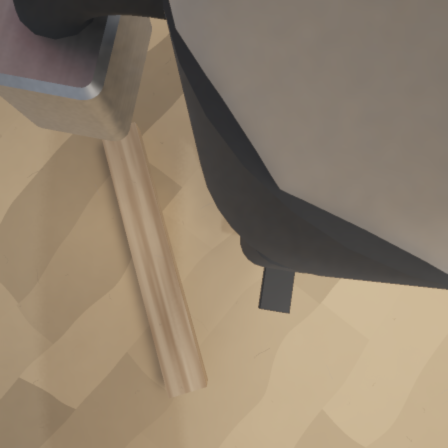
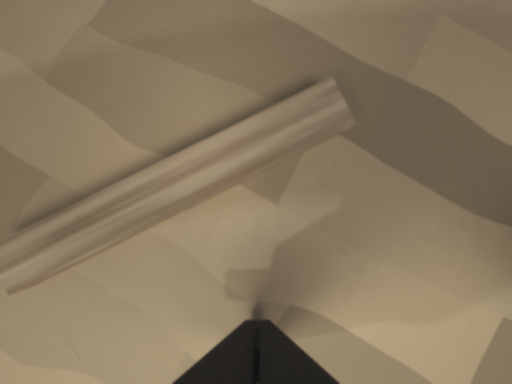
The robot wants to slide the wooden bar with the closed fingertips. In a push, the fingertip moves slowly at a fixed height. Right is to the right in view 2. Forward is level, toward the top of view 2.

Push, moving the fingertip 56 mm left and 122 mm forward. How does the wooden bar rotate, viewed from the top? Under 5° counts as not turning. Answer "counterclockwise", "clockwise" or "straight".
counterclockwise
